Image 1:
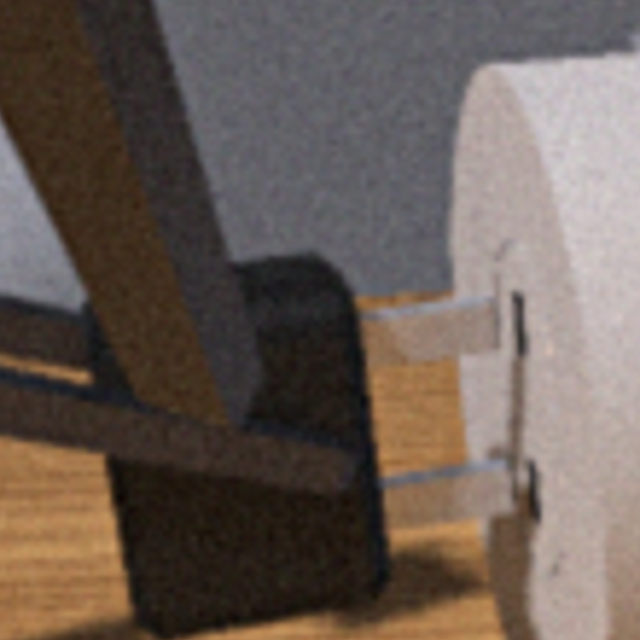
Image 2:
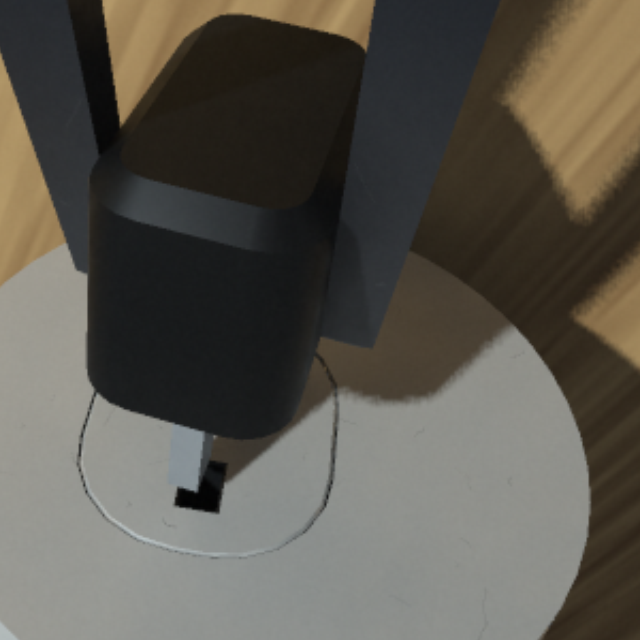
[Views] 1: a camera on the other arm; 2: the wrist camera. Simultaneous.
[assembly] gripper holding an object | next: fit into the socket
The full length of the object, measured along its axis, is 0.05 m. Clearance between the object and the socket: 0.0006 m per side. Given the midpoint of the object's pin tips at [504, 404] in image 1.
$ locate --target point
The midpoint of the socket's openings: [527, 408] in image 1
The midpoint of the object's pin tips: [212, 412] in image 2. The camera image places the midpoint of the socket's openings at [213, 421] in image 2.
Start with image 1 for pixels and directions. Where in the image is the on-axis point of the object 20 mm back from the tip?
[349, 428]
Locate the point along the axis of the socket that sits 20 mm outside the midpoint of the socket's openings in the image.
[372, 426]
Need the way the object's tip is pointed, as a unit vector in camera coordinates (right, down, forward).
[0.96, -0.16, 0.23]
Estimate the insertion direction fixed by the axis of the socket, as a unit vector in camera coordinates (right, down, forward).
[0.96, -0.12, 0.24]
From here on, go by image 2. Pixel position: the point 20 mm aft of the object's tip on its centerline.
[227, 305]
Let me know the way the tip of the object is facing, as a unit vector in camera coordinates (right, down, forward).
[-0.10, 0.76, 0.64]
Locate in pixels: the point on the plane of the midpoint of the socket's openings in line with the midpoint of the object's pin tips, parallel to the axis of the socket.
[211, 425]
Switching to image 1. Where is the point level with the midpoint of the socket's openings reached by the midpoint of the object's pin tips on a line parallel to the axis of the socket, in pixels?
[526, 401]
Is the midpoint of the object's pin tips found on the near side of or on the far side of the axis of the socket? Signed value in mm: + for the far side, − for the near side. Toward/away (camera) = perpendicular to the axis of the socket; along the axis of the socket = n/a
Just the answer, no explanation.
-0.4
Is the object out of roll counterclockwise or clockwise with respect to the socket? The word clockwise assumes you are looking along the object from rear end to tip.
Clockwise
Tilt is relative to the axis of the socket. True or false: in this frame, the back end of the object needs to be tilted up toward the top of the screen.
True
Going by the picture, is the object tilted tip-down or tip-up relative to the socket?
tip-up
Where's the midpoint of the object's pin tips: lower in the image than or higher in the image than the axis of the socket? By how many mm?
0.8 mm higher
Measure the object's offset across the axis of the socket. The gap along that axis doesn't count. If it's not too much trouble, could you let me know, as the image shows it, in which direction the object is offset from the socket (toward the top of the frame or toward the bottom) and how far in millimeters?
Toward the top of the frame, 0.8 mm
